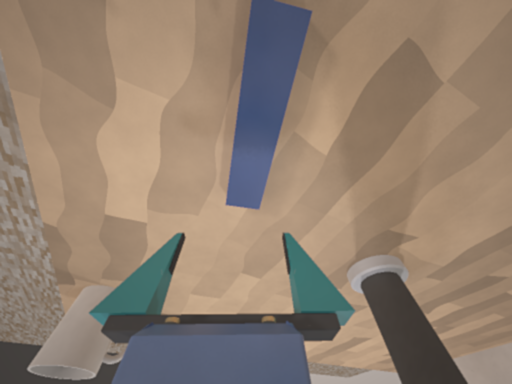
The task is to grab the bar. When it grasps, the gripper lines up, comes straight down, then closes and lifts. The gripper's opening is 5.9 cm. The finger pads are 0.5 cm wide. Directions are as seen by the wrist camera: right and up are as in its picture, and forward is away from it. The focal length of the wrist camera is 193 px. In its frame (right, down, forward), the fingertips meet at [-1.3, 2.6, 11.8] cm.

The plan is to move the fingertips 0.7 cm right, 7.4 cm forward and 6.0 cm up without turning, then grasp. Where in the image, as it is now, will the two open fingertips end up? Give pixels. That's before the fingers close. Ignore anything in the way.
[219, 157] and [279, 158]

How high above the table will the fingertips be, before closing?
1.1 cm

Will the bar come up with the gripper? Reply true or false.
true

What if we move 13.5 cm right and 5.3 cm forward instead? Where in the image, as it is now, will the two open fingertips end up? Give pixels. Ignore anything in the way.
[361, 221] and [426, 221]

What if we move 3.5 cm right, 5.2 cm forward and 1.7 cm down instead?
[247, 241] and [313, 240]

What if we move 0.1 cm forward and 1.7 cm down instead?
[185, 262] and [282, 262]

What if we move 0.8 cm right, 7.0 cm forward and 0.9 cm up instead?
[220, 209] and [280, 209]
